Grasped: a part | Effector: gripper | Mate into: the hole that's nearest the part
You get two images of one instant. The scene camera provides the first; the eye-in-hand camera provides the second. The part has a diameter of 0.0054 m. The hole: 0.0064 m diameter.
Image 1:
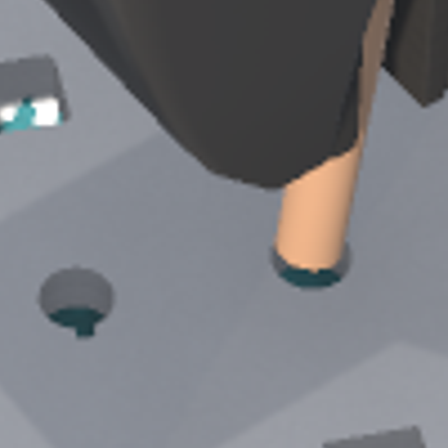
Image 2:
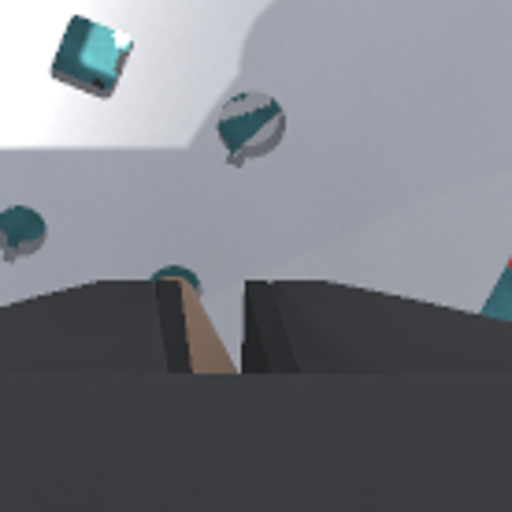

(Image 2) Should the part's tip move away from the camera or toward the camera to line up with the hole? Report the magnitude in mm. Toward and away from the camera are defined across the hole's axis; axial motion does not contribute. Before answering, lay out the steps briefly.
Image 2: tip at [172, 298], hole at [173, 291]
Image 1: tip at [309, 244], hole at [311, 256]
Let g be the gap along the axis, d the offset away from image 2's camera, and s the offset to the right in image 2
s ≈ -0.3 mm
In image 2 it looks 0.7 mm out along the axis: 0.38 g + 0.92 d = 0.7
In image 1 it looks 0.9 mm out along the axis: 0.62 g - 0.53 d + 0.58 s = 0.9
Solving: g = 1.8 mm, d = 0.0 mm
So: 0.0 mm

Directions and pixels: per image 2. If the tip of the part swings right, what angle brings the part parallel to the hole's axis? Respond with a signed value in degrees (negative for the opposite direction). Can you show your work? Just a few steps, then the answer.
Tip at [172, 298]
10 mm back along its center line: [189, 334]
If it were straight, that would be at [176, 335]
The difference has a component of 12.8 px right
At about 9.57 px/mm, that's 12.8 / 9.57 = 1.3 mm
Its back end leans asin(1.3 / 10) = 7° that way, so its tip points left
So: 7
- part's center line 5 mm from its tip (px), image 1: [318, 200]
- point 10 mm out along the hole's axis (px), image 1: [315, 175]
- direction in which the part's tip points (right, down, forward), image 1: [-0.08, 0.79, 0.61]
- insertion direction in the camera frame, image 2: [0.00, -0.33, 0.95]
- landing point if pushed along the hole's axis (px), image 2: [171, 292]
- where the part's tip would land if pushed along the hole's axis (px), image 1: [308, 258]

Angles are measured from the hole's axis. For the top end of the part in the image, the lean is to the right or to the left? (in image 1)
right

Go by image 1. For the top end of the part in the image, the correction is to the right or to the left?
left
